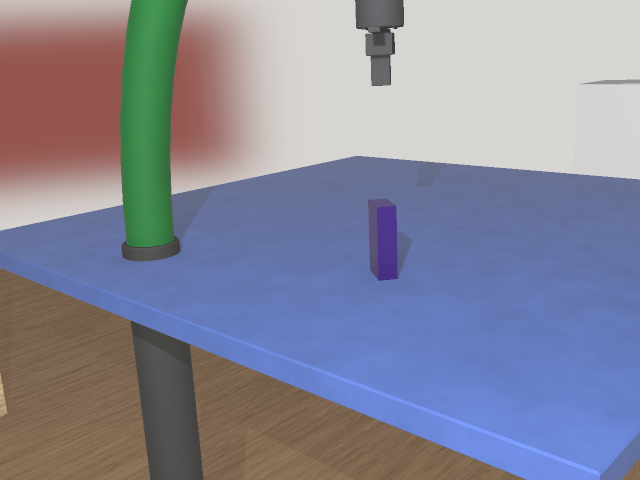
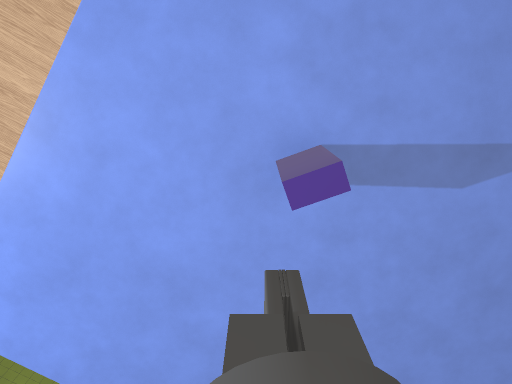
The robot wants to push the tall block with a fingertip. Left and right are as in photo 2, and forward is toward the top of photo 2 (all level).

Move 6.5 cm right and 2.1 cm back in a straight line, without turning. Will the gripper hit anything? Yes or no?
No
